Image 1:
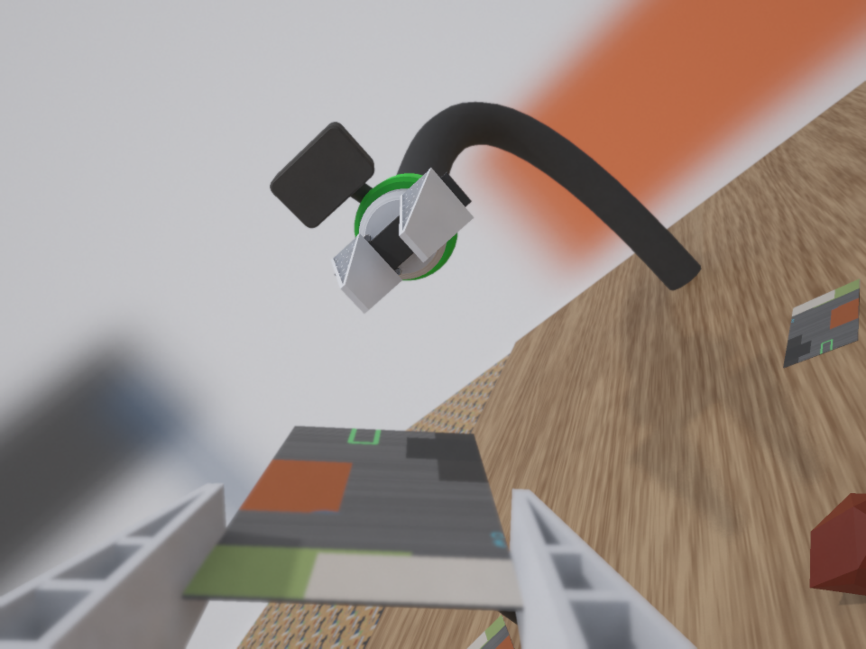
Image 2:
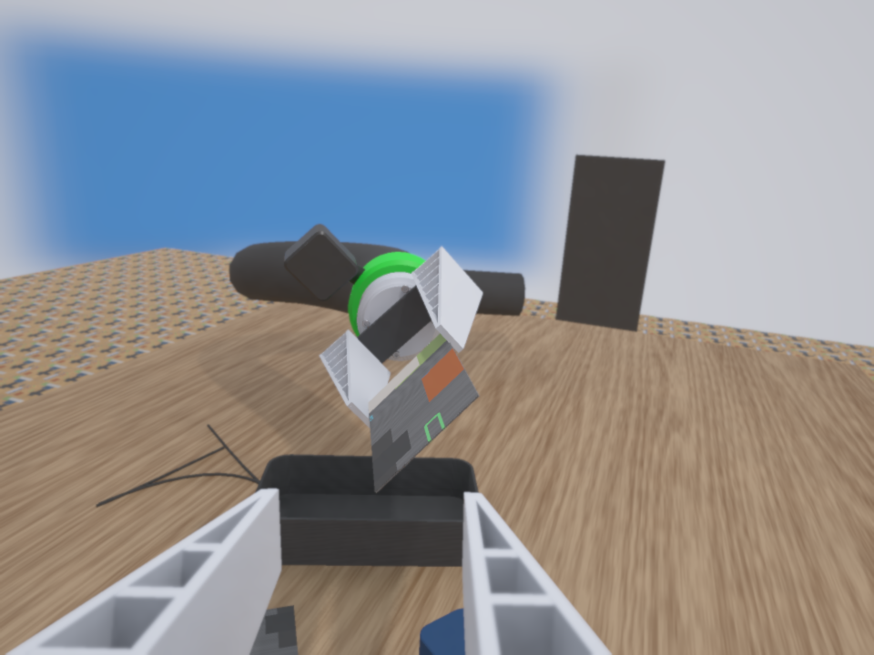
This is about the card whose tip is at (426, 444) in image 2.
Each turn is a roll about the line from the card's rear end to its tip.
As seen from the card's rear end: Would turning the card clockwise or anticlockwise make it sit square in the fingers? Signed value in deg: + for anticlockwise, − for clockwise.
2.3
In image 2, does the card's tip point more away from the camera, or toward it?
Toward
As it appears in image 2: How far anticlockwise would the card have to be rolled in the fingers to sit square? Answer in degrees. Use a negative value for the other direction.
-2.3
